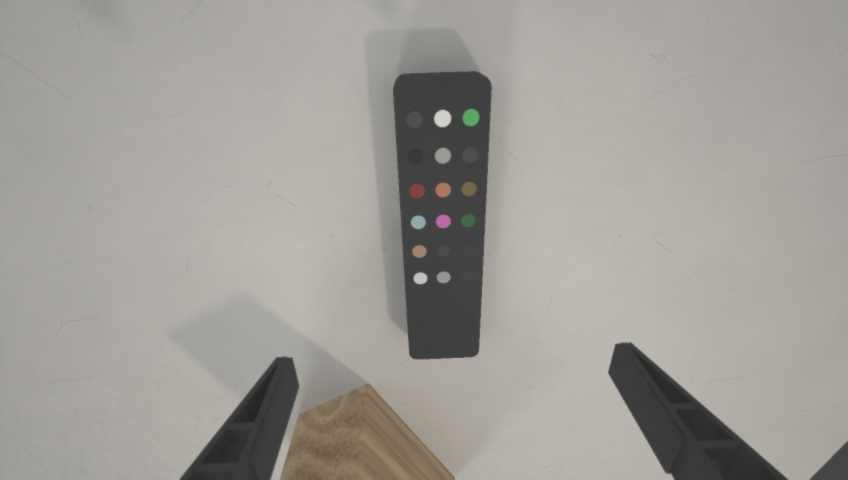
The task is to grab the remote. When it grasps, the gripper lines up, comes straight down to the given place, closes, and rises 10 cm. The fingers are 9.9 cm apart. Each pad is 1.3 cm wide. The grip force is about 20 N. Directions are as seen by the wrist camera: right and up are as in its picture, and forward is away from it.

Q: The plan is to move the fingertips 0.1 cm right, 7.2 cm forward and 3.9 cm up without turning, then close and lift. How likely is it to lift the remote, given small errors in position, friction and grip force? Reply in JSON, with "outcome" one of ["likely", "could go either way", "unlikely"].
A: {"outcome": "could go either way"}

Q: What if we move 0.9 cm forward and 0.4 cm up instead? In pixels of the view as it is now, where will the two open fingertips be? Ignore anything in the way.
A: (305, 350) and (598, 338)

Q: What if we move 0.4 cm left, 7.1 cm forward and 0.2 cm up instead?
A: (334, 319) and (535, 311)

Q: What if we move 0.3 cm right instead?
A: (306, 371) and (620, 357)

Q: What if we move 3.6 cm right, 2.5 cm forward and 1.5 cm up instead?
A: (413, 310) and (674, 299)

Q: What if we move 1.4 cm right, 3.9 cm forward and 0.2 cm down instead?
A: (360, 344) and (599, 334)

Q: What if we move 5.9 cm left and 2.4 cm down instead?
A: (107, 447) and (424, 432)

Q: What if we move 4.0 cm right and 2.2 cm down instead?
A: (424, 440) and (737, 426)
